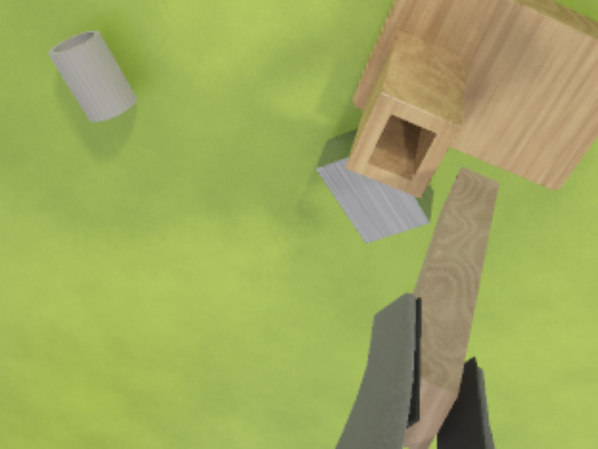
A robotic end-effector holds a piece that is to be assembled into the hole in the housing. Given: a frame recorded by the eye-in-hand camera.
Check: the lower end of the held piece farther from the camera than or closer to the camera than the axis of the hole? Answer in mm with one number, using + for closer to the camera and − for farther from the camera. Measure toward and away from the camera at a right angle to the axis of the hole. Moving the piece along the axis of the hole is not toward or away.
-13.8
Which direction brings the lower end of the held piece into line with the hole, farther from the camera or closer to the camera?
closer
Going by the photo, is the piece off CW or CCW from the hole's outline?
It's off 4° CCW.
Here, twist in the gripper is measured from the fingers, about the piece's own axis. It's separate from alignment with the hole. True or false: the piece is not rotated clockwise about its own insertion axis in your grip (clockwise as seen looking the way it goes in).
True
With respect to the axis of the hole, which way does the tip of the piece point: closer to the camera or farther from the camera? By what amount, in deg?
farther, 10 degrees
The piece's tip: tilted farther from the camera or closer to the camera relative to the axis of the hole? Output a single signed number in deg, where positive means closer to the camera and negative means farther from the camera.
-10
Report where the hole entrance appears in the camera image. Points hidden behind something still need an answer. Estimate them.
(401, 148)
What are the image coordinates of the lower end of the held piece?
(469, 196)
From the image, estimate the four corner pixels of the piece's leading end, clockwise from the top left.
(461, 166), (499, 182), (477, 226), (441, 210)
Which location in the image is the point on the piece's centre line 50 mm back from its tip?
(445, 285)
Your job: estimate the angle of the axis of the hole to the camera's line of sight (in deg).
34 degrees
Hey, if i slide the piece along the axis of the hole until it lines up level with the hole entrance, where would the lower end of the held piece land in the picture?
(470, 192)
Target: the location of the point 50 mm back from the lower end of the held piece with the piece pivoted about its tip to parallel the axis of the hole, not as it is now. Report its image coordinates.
(463, 314)
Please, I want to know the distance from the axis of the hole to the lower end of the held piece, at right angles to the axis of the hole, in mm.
27.4 mm
